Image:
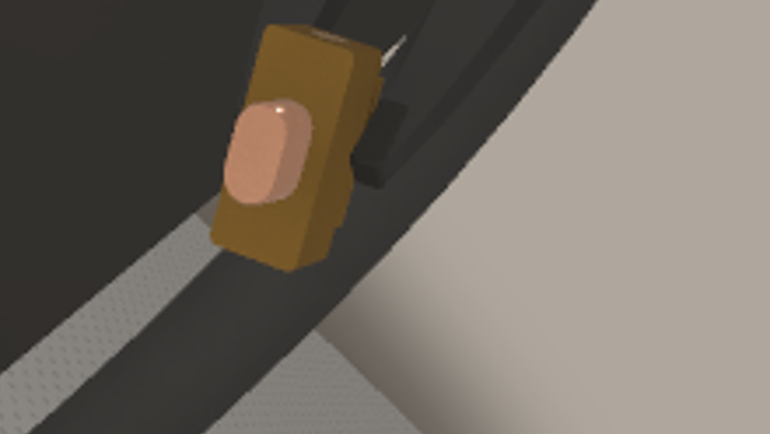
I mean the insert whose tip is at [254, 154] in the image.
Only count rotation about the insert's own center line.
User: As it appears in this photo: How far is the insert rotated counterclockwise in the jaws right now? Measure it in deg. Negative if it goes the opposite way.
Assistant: -0.6
